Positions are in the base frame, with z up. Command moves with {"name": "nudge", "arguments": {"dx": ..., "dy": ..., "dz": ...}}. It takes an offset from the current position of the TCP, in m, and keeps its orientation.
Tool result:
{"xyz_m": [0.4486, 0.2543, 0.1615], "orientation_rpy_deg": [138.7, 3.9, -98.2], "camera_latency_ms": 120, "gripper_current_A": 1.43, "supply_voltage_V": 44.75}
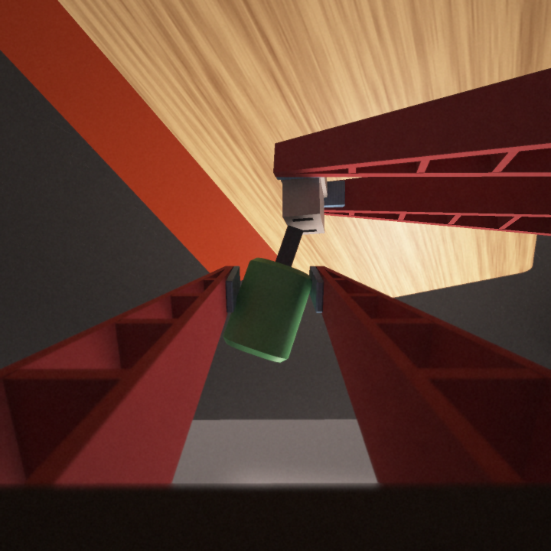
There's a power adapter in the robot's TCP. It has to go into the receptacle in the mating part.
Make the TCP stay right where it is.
{"name": "nudge", "arguments": {"dx": 0.0000, "dy": 0.0000, "dz": 0.0000}}
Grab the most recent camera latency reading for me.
120 ms
